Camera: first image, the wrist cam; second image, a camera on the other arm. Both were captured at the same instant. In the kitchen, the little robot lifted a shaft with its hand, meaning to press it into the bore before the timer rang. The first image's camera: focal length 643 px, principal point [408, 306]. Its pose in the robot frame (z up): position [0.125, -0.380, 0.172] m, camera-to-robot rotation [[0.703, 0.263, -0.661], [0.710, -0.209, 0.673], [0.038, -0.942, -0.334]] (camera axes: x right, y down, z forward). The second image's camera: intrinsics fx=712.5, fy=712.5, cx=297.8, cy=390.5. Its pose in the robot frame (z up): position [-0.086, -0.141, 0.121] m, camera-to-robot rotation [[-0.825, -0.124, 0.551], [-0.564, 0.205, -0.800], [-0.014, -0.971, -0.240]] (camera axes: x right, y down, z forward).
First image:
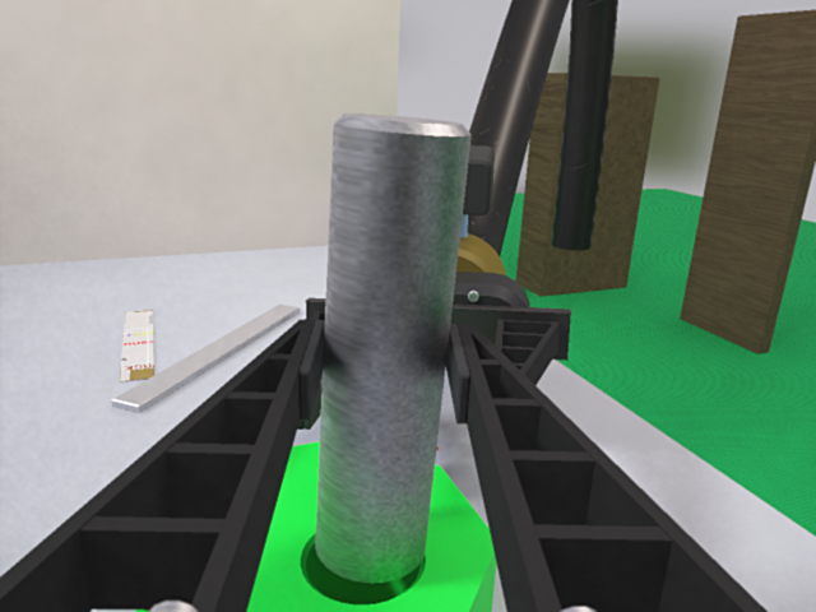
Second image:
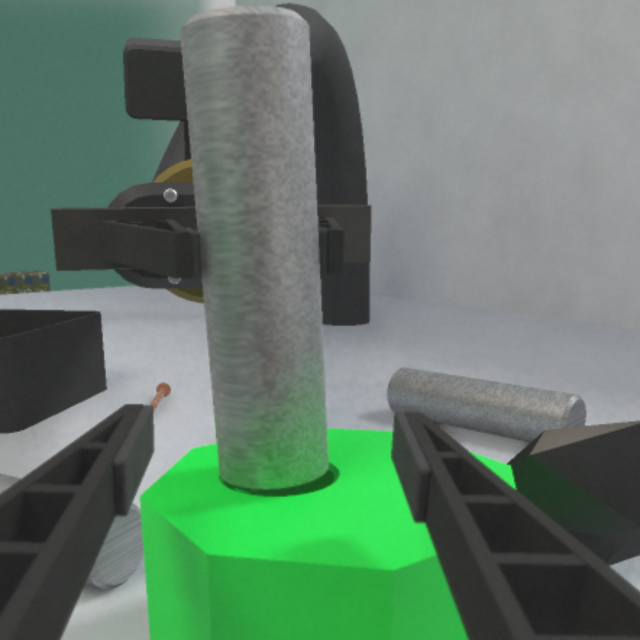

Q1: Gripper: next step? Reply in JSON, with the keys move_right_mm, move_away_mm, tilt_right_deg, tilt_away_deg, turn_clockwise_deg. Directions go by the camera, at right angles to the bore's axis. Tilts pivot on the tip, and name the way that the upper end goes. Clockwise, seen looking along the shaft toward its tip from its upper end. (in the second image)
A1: {"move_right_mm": 1.3, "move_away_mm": 2.5, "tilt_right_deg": 2, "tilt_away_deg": 1, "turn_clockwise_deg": 0}
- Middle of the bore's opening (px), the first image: [363, 556]
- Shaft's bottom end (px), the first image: [370, 548]
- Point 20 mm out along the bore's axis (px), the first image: [364, 492]
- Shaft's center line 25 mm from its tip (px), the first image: [376, 468]
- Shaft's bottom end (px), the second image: [274, 474]
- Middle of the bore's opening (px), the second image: [279, 473]
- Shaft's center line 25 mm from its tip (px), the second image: [268, 384]
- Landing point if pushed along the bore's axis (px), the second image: [274, 476]
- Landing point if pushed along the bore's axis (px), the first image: [370, 551]
